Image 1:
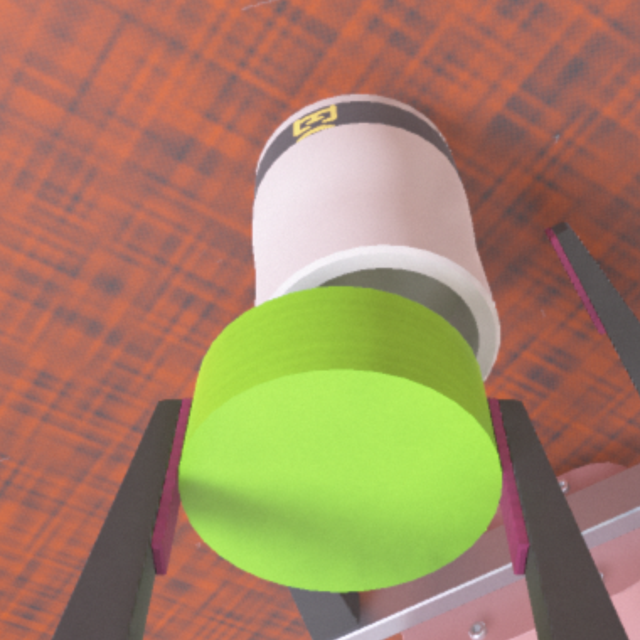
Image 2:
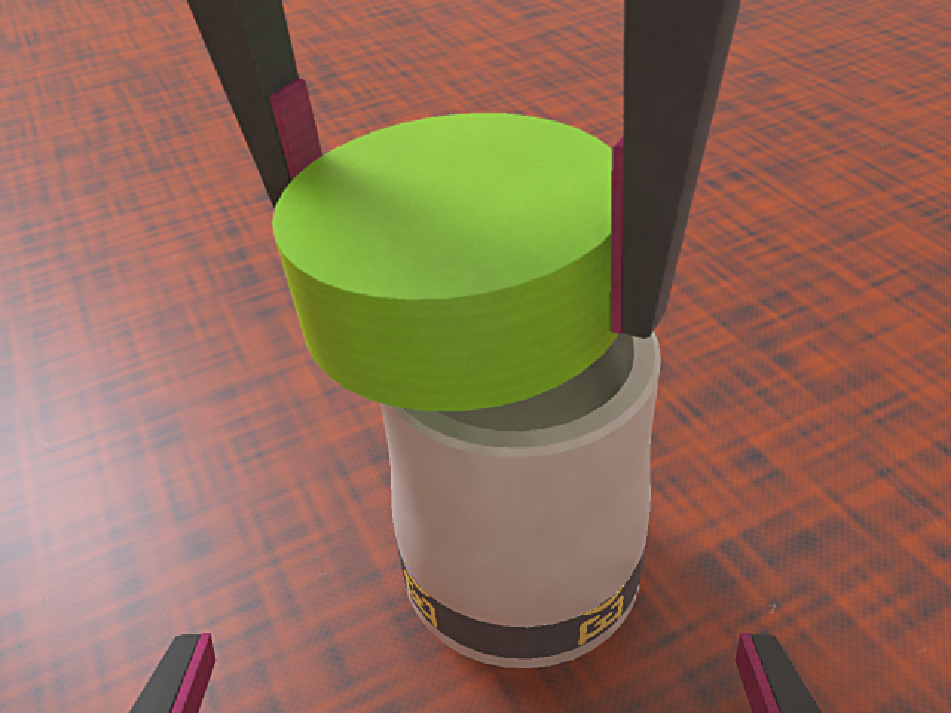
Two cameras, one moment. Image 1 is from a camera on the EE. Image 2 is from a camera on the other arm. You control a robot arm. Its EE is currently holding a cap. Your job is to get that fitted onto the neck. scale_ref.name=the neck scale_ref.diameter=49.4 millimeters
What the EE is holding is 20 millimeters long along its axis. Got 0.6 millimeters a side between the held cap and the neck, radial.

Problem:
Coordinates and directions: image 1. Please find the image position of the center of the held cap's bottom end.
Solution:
(340, 398)
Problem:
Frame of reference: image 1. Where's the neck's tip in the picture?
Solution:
(377, 350)
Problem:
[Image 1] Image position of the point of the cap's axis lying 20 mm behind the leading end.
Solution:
(340, 488)
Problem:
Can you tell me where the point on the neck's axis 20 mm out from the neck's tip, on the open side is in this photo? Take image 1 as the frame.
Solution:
(388, 429)
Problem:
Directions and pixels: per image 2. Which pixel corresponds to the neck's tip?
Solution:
(516, 345)
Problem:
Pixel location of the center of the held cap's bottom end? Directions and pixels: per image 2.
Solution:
(464, 299)
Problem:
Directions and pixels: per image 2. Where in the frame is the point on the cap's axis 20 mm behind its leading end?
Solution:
(450, 194)
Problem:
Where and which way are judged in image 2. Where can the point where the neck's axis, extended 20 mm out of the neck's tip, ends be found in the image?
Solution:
(513, 250)
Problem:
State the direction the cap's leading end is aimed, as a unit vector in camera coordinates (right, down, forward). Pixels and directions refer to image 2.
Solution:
[0.10, 0.76, 0.65]
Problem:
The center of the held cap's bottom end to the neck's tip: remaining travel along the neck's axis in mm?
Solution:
9.6 mm
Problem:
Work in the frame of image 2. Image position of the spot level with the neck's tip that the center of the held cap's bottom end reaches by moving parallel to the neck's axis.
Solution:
(467, 342)
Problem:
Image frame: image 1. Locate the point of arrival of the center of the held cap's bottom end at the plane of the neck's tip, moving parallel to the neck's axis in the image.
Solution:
(337, 362)
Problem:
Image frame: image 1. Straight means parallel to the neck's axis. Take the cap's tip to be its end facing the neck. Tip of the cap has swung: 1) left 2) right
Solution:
2
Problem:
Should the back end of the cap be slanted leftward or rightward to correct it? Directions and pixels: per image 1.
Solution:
It should be slanted rightward.
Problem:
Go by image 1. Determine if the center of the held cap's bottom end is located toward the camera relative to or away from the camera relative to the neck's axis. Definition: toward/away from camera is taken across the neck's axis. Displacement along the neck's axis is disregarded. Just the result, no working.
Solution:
Away
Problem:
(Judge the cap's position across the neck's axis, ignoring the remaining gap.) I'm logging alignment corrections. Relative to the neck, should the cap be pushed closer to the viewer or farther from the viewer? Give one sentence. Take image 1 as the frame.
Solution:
It should be pushed closer to the viewer.
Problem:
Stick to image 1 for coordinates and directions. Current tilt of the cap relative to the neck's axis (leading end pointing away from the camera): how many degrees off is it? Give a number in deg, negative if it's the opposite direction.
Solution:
+0.3
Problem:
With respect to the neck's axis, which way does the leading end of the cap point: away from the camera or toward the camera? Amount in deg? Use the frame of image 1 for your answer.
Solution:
Away, 0.3 degrees
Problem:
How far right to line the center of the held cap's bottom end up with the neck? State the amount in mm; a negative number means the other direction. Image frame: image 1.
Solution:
+8.2
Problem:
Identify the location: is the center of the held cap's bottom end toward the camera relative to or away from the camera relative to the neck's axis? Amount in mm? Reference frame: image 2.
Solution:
Away, 1.4 mm
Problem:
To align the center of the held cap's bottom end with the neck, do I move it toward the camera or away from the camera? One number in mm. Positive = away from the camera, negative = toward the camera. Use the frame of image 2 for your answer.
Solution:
-1.4
